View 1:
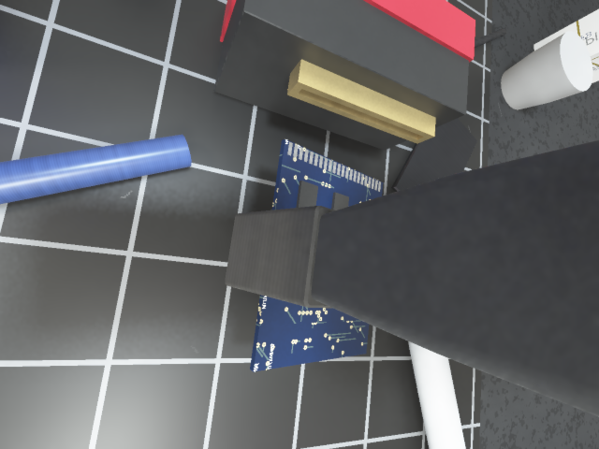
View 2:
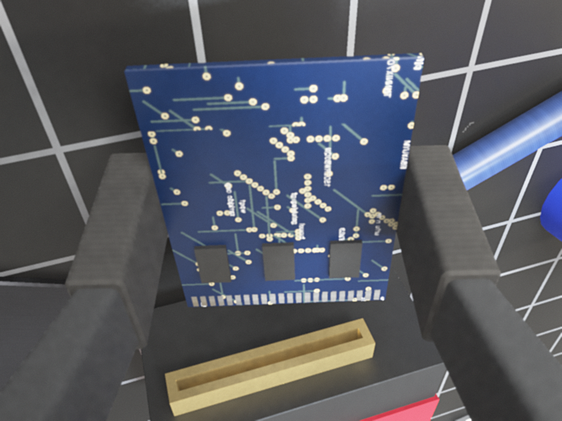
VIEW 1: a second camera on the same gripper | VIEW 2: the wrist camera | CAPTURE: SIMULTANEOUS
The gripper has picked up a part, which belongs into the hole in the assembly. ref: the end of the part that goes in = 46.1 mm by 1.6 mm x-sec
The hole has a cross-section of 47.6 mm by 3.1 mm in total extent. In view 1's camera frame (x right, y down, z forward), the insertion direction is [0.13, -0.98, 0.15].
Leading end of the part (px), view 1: (339, 163)
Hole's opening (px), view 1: (366, 117)
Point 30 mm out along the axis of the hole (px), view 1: (357, 207)
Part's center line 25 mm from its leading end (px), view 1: (330, 241)
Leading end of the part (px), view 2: (286, 301)
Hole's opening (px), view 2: (272, 358)
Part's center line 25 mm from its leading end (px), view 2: (282, 225)
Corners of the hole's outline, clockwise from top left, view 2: (175, 379), (358, 327), (363, 337), (178, 391)
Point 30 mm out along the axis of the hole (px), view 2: (268, 285)
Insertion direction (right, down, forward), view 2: [0.02, 0.71, 0.70]
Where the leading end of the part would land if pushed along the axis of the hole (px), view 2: (286, 337)
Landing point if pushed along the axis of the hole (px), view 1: (344, 117)
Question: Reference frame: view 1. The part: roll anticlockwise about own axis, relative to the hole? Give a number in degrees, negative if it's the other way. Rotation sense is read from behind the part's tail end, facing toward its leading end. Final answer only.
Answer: -16
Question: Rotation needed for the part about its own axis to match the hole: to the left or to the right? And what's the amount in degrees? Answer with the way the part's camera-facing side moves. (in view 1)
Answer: 16° left
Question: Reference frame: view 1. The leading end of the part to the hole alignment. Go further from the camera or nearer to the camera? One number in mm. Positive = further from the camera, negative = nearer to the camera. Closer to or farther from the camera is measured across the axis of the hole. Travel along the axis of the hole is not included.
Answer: -1.0
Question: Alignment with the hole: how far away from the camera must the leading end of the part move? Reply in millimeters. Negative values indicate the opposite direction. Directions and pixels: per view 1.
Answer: -1.0
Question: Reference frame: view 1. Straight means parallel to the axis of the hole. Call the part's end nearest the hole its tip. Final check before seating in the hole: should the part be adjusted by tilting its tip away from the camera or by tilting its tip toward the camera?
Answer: It should be adjusted by tilting its tip 2° away from the camera.
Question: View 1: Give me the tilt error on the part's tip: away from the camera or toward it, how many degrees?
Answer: Toward the camera, 2°
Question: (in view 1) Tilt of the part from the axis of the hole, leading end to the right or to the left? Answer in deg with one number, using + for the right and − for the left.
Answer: 0
